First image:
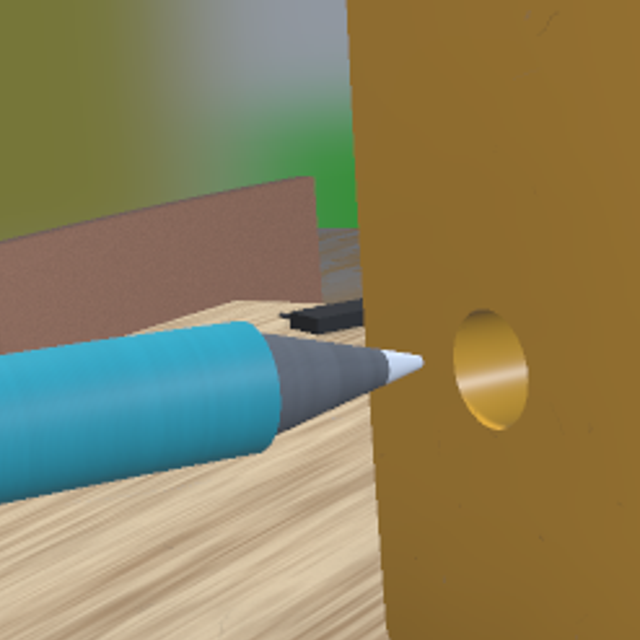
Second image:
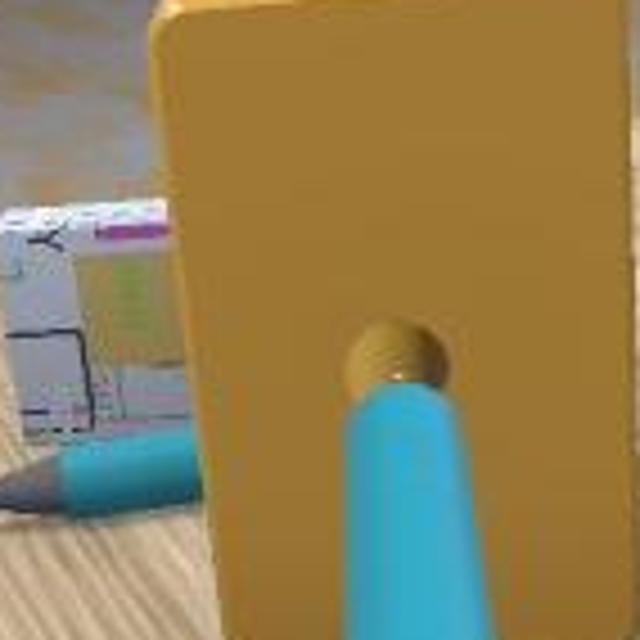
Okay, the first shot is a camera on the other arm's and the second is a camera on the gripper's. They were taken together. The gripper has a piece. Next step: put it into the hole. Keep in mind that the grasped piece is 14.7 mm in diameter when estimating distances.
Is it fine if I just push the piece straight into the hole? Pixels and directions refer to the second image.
Not yet. Swing the piece's tail end 3.7 deg farther from the camera, pivoting on its leading end. Move the piece 2.9 mm farther from the camera. Then slide it straight in.
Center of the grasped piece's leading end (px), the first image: (419, 361)
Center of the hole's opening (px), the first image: (489, 369)
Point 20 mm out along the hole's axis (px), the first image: (351, 399)
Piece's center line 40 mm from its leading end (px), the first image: (104, 411)
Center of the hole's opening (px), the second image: (397, 371)
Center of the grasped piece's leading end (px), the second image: (398, 380)
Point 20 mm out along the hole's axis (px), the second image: (398, 426)
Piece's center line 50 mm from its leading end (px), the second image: (409, 516)
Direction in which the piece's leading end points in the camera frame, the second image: [0.03, -0.38, 0.93]
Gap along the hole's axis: 10.5 mm
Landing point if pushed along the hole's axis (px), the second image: (397, 352)
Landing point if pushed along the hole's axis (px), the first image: (490, 347)
